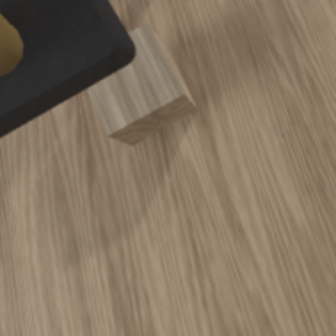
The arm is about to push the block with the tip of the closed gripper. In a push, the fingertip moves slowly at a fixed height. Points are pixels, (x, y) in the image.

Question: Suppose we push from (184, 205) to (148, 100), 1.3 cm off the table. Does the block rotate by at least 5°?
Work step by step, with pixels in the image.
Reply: In the image, it goes mostly up.
The center of mass is at (140, 86).
The push's line passes through the center of mass.
Pushing up, through the center of mass, slides it with almost no turn.
Answer: No
